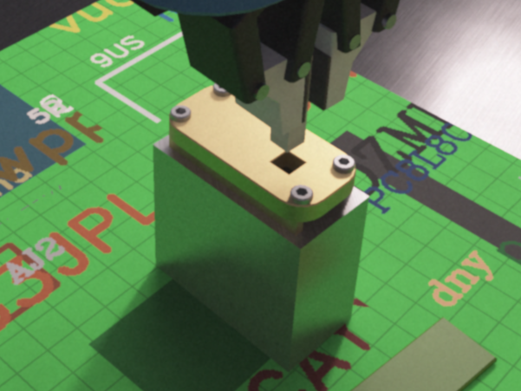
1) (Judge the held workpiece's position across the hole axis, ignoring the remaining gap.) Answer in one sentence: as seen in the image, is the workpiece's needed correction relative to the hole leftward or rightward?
Its needed correction is rightward.

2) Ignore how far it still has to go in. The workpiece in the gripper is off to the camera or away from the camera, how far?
To the camera, 6 mm.
